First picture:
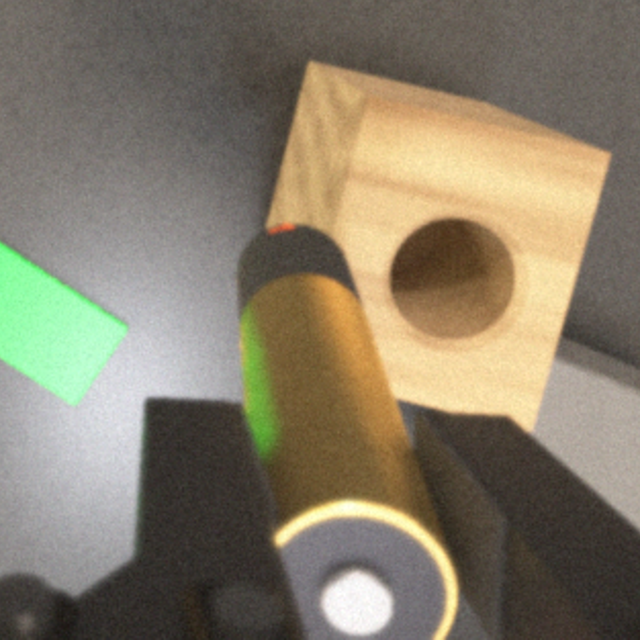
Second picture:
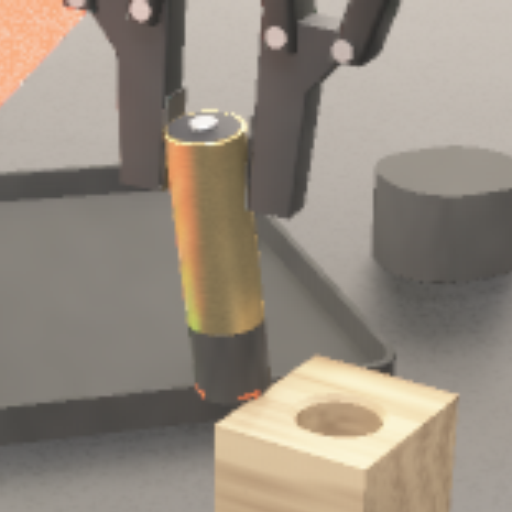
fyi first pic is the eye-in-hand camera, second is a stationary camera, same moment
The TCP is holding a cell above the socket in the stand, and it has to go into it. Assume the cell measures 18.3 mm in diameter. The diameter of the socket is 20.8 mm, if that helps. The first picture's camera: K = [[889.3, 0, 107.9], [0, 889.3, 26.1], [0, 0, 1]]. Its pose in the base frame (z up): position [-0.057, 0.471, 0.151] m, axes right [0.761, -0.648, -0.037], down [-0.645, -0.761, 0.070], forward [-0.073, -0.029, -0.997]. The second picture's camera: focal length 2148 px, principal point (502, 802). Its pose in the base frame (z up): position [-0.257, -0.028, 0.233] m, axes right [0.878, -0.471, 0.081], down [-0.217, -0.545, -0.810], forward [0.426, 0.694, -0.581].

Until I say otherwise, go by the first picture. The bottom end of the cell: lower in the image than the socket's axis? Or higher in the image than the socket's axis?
higher
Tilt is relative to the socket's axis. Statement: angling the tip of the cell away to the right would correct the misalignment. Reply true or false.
false
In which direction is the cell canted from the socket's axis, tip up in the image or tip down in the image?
up
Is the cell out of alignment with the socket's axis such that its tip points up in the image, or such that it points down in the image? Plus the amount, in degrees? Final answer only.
6 degrees up
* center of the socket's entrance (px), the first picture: (455, 282)
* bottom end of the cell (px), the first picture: (292, 275)
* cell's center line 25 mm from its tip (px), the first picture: (309, 358)
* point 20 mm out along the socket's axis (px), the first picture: (504, 332)
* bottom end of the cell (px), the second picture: (233, 386)
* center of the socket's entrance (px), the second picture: (339, 415)
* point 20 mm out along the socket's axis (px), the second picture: (342, 337)
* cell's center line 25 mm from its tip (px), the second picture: (223, 291)
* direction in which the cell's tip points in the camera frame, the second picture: [0.02, 0.76, 0.65]
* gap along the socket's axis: 2.0 mm
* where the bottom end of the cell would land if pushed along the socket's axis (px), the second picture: (233, 394)
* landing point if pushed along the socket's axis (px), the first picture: (290, 270)
